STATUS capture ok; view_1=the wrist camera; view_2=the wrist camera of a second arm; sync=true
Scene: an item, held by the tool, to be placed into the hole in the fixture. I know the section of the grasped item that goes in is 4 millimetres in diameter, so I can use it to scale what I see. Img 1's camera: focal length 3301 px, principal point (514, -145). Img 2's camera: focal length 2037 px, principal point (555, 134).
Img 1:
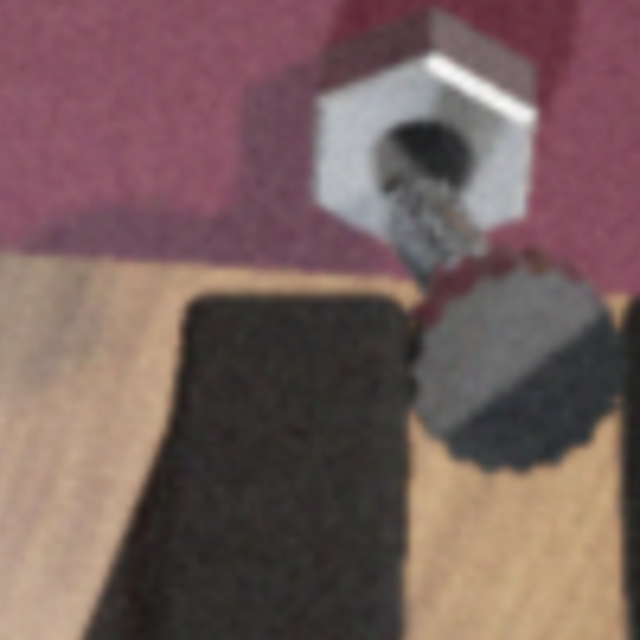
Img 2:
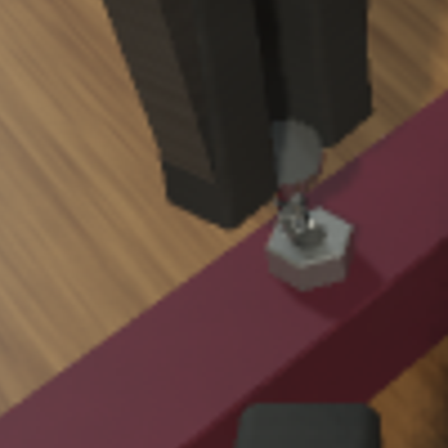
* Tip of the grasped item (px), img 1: (421, 215)
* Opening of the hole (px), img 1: (421, 162)
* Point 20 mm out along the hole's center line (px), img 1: (410, 440)
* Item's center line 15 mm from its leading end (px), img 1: (499, 340)
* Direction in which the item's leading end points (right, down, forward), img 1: [-0.25, -0.26, 0.93]
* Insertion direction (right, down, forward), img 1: [0.00, -0.51, 0.86]
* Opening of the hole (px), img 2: (309, 235)
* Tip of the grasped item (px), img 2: (294, 223)
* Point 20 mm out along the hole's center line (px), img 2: (294, 115)
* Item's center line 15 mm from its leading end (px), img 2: (286, 166)
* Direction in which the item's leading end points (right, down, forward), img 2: [-0.05, 0.52, 0.86]
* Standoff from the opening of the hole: 0.8 mm
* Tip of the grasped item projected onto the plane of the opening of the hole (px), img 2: (294, 228)
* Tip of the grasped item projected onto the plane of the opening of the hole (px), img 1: (421, 205)
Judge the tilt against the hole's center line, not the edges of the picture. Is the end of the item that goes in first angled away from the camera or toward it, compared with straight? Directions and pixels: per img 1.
away
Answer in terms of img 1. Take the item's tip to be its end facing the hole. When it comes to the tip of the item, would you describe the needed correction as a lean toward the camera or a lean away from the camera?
Toward
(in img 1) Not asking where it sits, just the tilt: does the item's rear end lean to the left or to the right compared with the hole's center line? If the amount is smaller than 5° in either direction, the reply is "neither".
Right
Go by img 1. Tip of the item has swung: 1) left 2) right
1
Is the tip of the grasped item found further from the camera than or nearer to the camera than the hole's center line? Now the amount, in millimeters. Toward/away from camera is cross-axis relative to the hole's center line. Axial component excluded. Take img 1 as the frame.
Further, 2.5 mm
